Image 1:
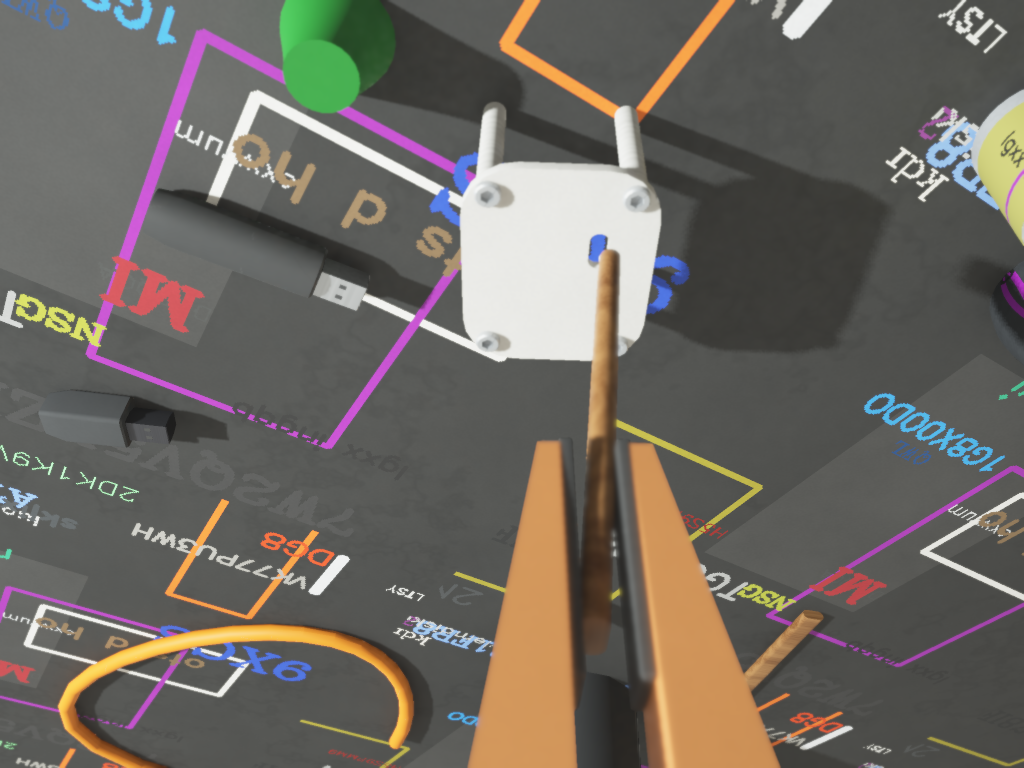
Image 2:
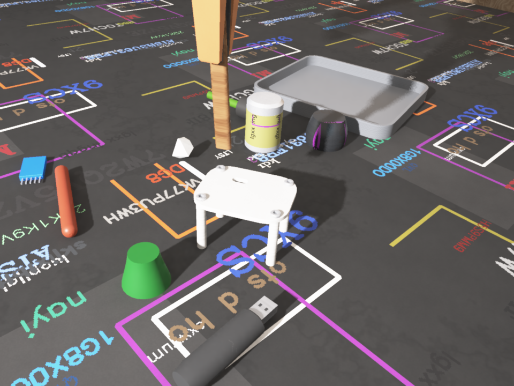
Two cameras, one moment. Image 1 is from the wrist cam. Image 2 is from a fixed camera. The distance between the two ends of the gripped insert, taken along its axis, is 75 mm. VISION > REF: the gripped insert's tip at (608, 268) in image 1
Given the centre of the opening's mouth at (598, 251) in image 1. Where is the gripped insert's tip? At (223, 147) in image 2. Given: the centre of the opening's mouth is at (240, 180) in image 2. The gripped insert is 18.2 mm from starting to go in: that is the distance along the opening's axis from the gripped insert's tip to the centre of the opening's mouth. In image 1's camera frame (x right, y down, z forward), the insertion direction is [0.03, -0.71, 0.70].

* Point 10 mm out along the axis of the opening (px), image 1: (600, 281)
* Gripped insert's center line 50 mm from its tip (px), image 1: (599, 475)
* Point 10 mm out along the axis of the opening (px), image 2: (240, 164)
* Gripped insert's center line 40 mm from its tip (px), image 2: (219, 74)
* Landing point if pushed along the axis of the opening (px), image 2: (223, 176)
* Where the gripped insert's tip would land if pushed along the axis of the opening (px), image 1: (604, 211)
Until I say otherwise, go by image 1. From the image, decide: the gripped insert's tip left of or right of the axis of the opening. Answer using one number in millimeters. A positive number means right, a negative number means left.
2
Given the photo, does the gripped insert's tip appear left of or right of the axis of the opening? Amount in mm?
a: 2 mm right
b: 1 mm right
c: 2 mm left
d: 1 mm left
a
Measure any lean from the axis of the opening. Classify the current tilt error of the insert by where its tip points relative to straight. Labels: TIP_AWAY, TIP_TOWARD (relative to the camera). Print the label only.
TIP_AWAY
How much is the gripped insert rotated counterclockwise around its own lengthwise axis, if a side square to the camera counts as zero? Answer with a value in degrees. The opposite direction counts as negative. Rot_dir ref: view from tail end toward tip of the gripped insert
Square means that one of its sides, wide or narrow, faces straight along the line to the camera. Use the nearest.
-4
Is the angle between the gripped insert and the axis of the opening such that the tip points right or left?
Right
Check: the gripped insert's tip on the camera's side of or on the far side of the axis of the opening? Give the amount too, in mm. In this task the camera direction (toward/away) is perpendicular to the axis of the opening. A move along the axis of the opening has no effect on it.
Camera's side, 10 mm
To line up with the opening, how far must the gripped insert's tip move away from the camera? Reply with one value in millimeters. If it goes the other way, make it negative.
10
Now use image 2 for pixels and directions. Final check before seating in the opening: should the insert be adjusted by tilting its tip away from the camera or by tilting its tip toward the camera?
It should be adjusted by tilting its tip 4° toward the camera.
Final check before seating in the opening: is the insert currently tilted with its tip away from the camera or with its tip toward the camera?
It is tilted with its tip 4° away from the camera.
